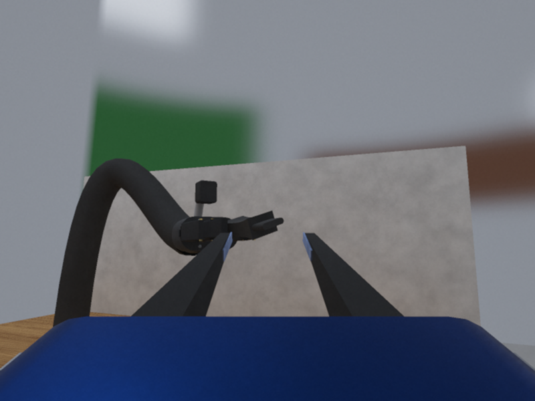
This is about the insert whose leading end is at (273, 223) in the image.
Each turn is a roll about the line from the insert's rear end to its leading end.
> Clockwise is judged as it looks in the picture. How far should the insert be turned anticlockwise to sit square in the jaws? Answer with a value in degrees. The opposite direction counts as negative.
-17
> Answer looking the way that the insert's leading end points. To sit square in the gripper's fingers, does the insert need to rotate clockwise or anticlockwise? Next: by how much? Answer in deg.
17° anticlockwise
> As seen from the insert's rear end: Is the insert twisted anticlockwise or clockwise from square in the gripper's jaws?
Clockwise
